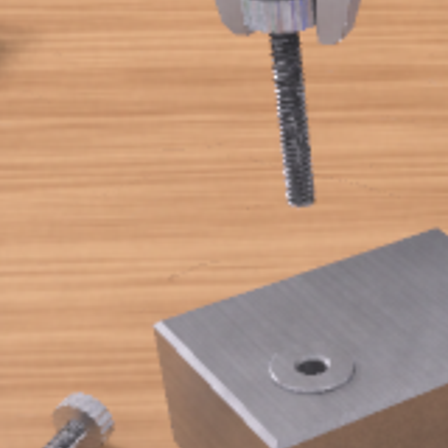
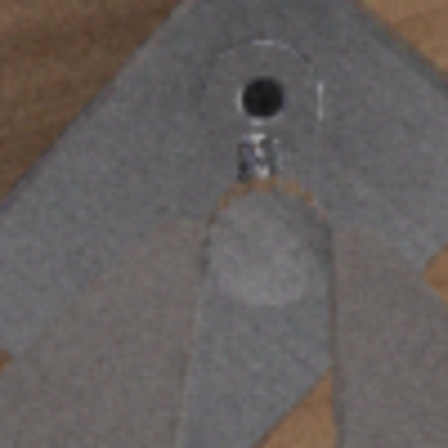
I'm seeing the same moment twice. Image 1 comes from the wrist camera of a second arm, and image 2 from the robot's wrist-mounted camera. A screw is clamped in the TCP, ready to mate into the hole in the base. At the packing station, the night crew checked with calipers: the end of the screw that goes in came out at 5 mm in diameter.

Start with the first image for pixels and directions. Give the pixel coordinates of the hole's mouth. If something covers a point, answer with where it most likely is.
(312, 364)
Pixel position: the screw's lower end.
(301, 202)
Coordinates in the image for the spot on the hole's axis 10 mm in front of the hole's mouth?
(308, 318)
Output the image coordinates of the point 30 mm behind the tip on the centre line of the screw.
(282, 18)
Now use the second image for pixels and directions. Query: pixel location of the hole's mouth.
(262, 100)
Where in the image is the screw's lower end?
(256, 153)
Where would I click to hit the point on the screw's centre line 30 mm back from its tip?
(267, 235)
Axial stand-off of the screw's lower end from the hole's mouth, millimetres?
32.4 mm
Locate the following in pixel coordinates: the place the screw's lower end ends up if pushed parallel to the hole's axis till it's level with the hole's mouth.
(260, 107)
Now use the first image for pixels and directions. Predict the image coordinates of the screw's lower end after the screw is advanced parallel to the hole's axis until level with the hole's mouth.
(314, 362)
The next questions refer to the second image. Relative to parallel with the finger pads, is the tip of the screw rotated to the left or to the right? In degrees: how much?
Left, 3°
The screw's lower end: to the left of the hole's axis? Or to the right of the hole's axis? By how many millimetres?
Left, 0.2 mm
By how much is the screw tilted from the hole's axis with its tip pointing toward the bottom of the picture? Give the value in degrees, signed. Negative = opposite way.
-4
